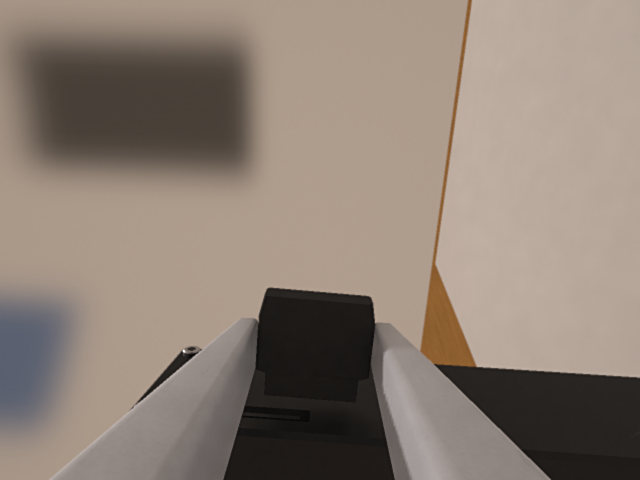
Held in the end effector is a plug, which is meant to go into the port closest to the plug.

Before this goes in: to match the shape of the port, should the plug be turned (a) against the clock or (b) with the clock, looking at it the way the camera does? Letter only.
b
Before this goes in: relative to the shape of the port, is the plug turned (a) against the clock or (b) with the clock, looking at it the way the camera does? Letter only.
a
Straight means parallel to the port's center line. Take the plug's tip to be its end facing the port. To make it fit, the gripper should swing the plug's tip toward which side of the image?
Right
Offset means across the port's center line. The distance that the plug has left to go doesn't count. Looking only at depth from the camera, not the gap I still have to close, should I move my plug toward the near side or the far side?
Toward the near side.
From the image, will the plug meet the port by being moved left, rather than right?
Yes
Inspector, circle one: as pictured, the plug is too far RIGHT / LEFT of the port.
Right
